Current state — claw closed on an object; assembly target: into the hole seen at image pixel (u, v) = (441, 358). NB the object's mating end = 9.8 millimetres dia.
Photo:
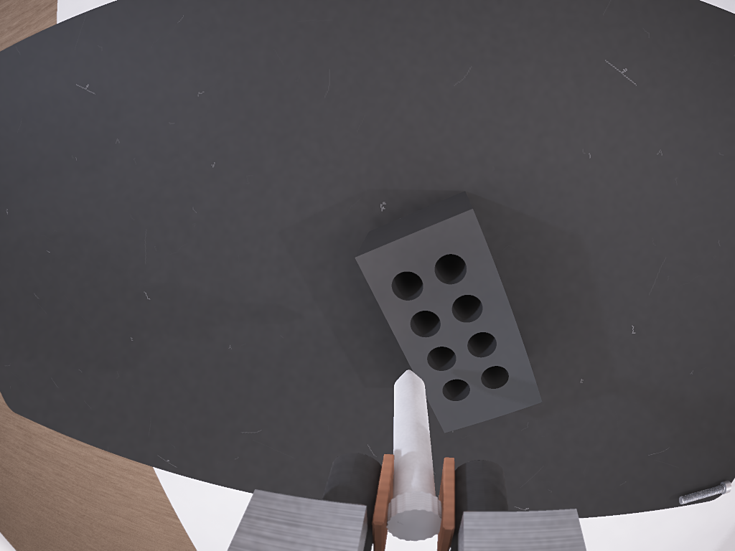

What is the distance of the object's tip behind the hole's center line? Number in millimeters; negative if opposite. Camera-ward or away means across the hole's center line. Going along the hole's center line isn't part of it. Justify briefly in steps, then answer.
Leading end at (408, 372), hole at (441, 358)
Gap along the axis ≈ 10.4 mm
Pushed straight in, it lands at (410, 356)
Its miss has a component of 1.3 px toward the viewer
Scale that way ≈ 2.33 px/mm
Offset = 1.3 / 2.33 = 0.6 mm
Final answer: -0.6

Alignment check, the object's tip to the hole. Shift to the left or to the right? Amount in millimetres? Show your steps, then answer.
Leading end at (408, 372), hole at (441, 358)
Gap along the axis ≈ 10.4 mm
Pushed straight in, it lands at (410, 356)
Its miss has a component of 31.2 px to the left
Scale that way ≈ 2.78 px/mm
Offset = 31.2 / 2.78 = 11.2 mm
Final answer: 11.2 mm right

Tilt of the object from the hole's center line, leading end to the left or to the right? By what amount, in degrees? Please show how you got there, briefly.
Leading end at (408, 372)
50 mm back along its center line: (413, 482)
If it were straight, that would be at (394, 488)
The difference has a component of 19.1 px to the right
At about 4.17 px/mm, that's 19.1 / 4.17 = 4.6 mm
Its tail end leans asin(4.6 / 50) = 5° that way, so its leading end points to the left
Final answer: 5° left

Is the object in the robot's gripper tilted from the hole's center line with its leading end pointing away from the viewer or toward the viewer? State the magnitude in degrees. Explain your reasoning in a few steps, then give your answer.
If it were straight, the object would be seen about 35° from end-on
It's seen about 32° from end-on
Its tail end leans 35 - 32 = 3° toward the viewer, so its leading end points away from the viewer
Final answer: 3° away

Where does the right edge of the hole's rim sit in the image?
(456, 359)

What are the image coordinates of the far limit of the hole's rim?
(440, 370)

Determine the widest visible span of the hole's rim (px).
29

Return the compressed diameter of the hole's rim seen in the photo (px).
24

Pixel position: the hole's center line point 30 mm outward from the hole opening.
(441, 413)

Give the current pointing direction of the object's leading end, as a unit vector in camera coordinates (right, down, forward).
[0.05, -0.33, 0.94]

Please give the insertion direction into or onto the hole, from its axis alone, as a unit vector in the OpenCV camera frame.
[0.14, -0.38, 0.92]

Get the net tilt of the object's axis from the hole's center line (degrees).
6
